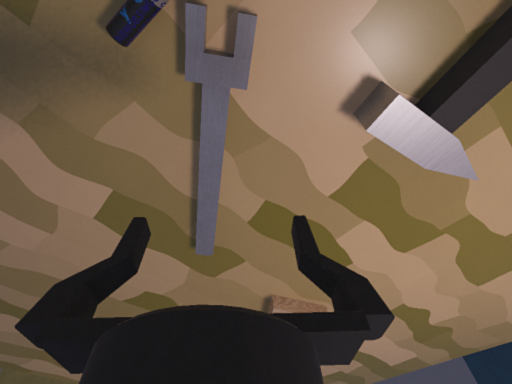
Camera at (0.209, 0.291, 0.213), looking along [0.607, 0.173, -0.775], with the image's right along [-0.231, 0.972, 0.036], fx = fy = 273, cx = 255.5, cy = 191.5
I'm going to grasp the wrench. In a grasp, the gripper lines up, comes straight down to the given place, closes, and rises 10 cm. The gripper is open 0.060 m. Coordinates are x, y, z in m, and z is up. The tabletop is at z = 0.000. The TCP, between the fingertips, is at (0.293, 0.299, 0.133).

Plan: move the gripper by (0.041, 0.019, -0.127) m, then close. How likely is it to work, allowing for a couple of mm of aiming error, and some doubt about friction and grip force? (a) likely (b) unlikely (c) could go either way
b

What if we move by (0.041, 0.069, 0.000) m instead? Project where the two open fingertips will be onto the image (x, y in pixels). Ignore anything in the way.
(279, 293) and (386, 291)

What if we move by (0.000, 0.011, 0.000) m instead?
(175, 230) and (316, 228)

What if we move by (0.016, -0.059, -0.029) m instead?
(40, 189) and (163, 188)
